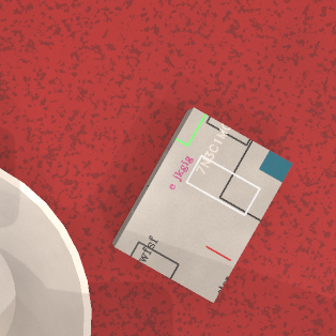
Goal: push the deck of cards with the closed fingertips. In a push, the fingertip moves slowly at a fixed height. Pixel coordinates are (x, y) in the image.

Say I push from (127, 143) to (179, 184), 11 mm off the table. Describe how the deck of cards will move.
It slides along with almost no turn.
